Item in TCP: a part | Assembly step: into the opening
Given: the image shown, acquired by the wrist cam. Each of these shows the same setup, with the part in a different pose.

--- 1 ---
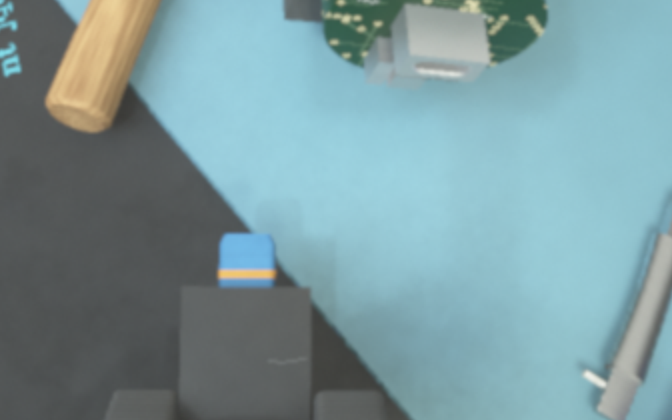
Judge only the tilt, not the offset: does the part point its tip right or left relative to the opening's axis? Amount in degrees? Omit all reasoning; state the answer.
2° right
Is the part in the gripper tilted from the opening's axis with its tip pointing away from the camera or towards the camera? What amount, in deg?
2° towards
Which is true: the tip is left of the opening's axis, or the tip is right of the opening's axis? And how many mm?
34.8 mm left
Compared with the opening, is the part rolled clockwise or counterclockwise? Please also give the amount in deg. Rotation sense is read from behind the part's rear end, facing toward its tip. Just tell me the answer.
10° counterclockwise
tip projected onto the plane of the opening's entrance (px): (246, 73)
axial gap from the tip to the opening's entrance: 29.7 mm

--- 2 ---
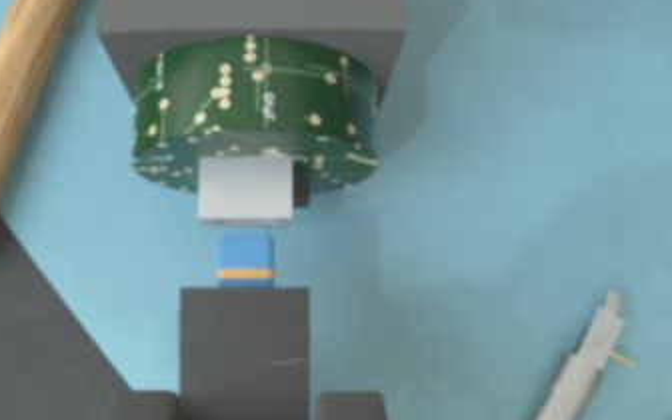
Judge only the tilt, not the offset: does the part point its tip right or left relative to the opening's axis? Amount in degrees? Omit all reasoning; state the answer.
0°
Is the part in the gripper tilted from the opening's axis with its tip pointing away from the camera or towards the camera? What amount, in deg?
0°
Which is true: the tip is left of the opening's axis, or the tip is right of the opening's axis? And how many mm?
0.0 mm
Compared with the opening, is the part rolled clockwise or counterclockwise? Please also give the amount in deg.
0°
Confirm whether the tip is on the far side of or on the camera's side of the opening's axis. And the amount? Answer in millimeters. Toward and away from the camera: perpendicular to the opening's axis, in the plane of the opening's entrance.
0.0 mm
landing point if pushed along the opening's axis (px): (246, 222)
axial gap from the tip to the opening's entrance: 2.0 mm

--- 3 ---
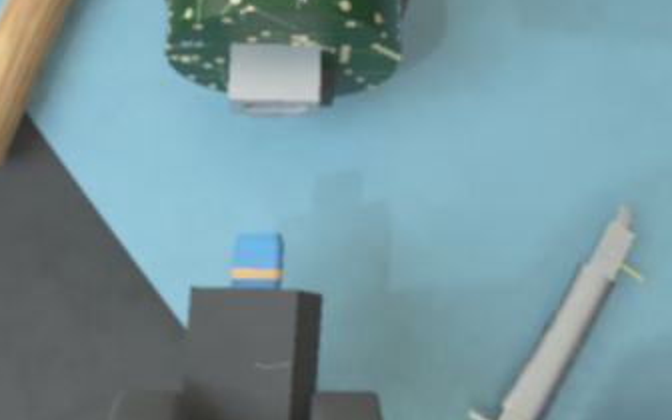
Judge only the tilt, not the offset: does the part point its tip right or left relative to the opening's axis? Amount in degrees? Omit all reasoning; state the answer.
2° right
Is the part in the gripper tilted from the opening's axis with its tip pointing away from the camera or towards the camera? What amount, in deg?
2° towards
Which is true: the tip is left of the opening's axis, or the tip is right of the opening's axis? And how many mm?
1.6 mm left
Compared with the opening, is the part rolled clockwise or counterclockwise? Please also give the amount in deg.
31° counterclockwise
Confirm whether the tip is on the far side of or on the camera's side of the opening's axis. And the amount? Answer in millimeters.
2.5 mm to the camera's side
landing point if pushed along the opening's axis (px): (264, 103)
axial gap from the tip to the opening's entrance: 22.5 mm

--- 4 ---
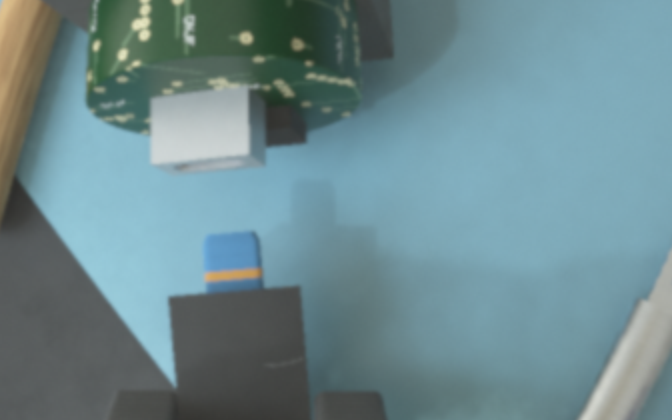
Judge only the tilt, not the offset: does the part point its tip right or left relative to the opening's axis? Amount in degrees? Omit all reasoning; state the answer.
4° left
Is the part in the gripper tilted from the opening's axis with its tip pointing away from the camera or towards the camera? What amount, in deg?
5° towards
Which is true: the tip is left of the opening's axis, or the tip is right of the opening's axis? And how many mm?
3.2 mm right
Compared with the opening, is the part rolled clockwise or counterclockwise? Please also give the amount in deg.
15° clockwise
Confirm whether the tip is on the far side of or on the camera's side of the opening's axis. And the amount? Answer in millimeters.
10.8 mm to the far side
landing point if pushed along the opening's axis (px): (229, 180)
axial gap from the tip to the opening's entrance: 8.5 mm

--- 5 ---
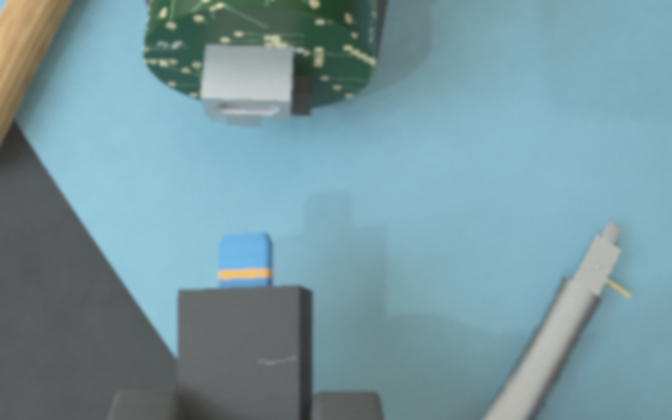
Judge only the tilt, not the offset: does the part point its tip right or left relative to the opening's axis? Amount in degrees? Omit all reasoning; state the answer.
3° left
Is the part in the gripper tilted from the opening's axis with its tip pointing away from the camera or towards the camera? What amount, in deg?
3° towards
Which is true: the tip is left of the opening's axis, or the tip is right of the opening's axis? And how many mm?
1.4 mm right
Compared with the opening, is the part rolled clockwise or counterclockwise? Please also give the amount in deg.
16° counterclockwise
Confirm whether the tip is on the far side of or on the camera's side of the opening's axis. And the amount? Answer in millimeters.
0.3 mm to the camera's side
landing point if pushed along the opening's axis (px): (254, 108)
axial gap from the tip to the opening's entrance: 22.6 mm

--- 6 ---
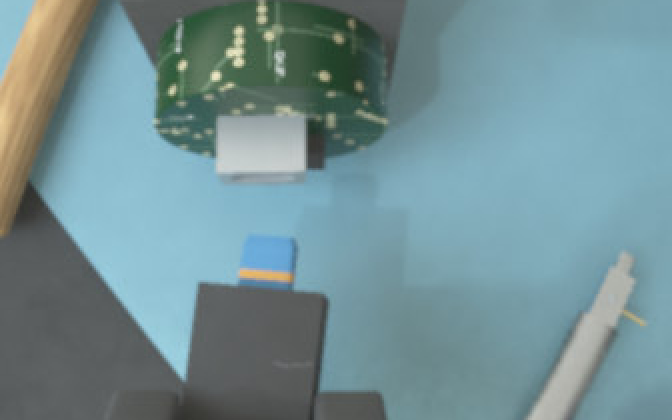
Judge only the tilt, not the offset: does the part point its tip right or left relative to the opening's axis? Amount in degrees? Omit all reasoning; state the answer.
7° right
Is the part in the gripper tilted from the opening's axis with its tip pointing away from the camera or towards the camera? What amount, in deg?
1° away
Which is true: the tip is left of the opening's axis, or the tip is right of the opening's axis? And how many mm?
1.6 mm right
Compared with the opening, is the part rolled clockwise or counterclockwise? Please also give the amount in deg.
7° counterclockwise
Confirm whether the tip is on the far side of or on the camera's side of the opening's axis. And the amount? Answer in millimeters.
4.1 mm to the camera's side
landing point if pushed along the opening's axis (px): (271, 172)
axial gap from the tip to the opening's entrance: 11.3 mm

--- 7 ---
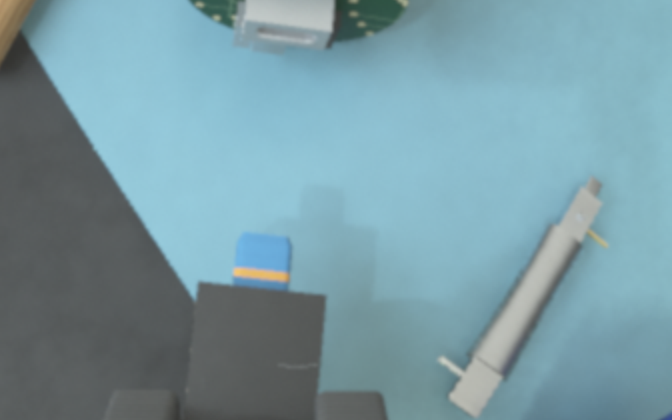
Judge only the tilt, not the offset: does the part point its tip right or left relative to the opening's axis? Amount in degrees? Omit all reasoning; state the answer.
0°
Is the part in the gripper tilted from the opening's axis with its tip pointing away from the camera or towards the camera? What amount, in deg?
0°
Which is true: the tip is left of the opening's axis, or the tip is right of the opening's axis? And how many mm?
0.1 mm right
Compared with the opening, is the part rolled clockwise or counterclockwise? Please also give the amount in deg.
0°
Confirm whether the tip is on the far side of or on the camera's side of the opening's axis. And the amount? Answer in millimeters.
0.4 mm to the camera's side
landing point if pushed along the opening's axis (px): (286, 34)
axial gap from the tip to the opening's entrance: 36.5 mm

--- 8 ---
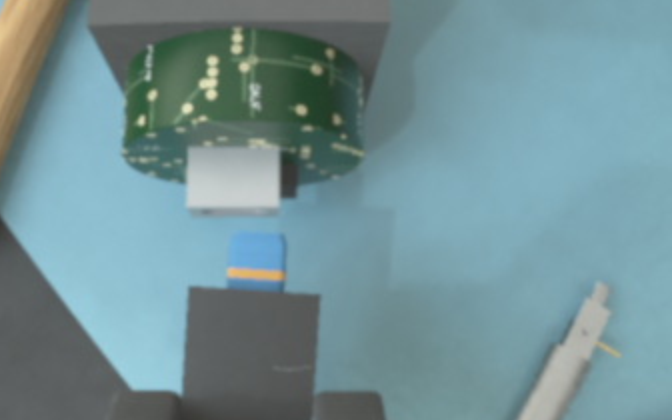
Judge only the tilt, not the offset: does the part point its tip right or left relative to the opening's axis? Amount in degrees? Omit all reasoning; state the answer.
3° right
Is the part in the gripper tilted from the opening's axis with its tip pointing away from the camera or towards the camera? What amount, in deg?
6° towards
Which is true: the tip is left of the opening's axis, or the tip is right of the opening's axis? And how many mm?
4.2 mm right
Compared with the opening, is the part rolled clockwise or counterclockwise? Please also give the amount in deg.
0°
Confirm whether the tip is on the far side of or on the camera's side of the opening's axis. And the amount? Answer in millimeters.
5.4 mm to the camera's side
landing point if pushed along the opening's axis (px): (259, 205)
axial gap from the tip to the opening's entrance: 4.6 mm
